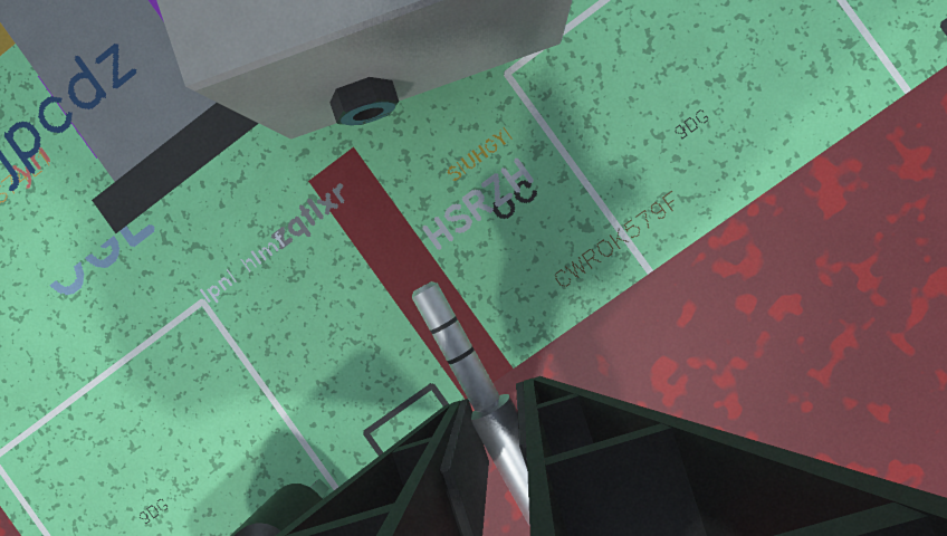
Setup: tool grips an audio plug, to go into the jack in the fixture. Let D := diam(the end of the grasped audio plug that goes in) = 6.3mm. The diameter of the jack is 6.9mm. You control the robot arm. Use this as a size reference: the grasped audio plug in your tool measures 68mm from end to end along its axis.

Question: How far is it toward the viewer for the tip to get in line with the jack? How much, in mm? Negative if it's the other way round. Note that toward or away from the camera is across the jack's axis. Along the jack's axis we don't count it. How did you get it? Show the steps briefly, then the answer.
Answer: Tip at (422, 286), jack at (368, 114)
Gap along the axis ≈ 38.9 mm
Pushed straight in, it lands at (365, 115)
Its miss has a component of 0.4 px away from the viewer
Scale that way ≈ 1.45 px/mm
Offset = 0.4 / 1.45 = 0.3 mm
=> +0.3
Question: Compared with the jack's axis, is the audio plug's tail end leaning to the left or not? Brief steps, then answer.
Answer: Tip at (422, 286)
30 mm back along its center line: (489, 406)
If it were straight, that would be at (465, 417)
The difference has a component of 25.7 px to the right
At about 4.61 px/mm, that's 25.7 / 4.61 = 5.6 mm
Its tail end leans asin(5.6 / 30) = 11° that way, so its tip points to the left
=> no
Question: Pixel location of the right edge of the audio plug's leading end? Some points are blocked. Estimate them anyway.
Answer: (431, 281)
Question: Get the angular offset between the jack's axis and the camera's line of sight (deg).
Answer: 73
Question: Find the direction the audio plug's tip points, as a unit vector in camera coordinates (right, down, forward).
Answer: [-0.48, -0.88, -0.03]
